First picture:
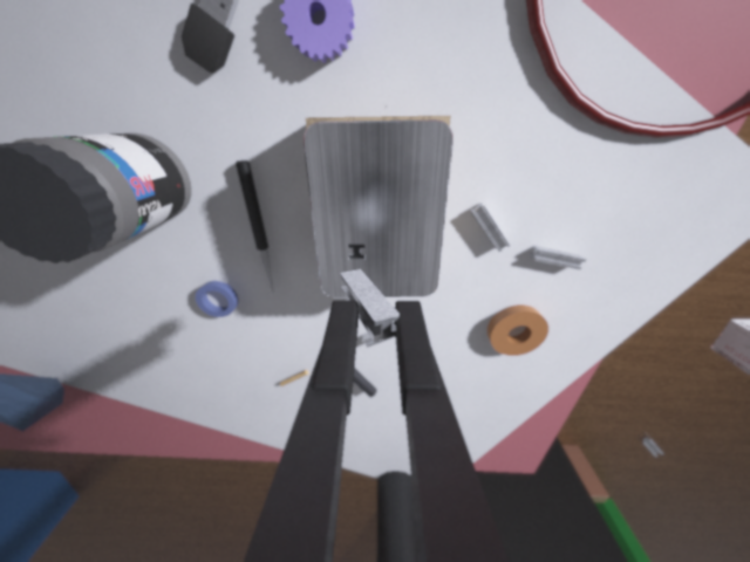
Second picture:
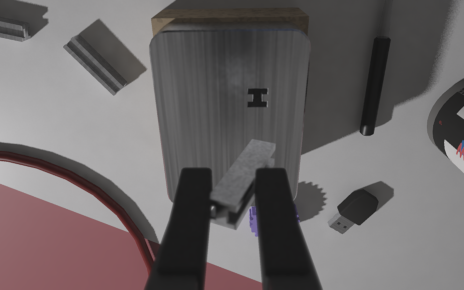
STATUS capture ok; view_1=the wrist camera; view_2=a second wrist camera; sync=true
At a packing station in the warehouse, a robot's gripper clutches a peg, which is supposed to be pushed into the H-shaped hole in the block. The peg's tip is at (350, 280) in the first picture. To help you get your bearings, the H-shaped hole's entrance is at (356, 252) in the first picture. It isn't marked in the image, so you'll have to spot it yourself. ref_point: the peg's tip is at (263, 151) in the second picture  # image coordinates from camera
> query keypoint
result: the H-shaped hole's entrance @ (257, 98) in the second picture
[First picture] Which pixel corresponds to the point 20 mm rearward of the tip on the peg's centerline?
(370, 307)
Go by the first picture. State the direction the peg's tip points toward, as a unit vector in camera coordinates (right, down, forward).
[-0.38, -0.42, 0.82]
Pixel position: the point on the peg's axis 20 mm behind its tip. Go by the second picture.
(239, 187)
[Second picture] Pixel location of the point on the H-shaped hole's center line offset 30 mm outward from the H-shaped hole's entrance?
(263, 131)
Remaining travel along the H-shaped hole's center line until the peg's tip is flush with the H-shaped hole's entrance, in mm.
35.4 mm
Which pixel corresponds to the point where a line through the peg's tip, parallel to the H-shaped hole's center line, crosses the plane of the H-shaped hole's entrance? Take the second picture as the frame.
(257, 107)
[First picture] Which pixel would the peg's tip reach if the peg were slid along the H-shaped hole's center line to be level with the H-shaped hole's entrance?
(356, 244)
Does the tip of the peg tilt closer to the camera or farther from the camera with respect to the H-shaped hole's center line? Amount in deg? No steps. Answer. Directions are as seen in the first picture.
6 degrees farther
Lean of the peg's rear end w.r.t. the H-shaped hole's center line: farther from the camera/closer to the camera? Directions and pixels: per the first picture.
closer
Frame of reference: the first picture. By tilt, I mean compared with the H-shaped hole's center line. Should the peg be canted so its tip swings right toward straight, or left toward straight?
Right
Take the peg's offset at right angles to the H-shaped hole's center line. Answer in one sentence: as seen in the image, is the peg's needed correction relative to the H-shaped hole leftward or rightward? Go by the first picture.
Its needed correction is rightward.
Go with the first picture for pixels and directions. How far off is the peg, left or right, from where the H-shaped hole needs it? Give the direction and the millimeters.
0.7 mm left
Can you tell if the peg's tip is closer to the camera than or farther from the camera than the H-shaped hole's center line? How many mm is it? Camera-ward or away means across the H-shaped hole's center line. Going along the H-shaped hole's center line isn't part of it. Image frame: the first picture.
4.0 mm closer
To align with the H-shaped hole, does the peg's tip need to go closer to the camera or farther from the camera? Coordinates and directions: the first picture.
farther
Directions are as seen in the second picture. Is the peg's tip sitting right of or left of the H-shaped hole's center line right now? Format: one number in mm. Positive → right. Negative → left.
-0.8
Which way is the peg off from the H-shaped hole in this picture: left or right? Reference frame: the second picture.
left
